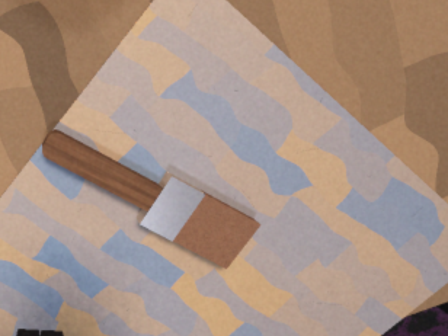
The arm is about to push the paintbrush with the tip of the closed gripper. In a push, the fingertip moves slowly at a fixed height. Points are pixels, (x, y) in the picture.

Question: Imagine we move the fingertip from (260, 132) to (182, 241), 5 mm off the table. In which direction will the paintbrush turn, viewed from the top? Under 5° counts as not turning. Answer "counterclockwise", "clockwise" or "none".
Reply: clockwise
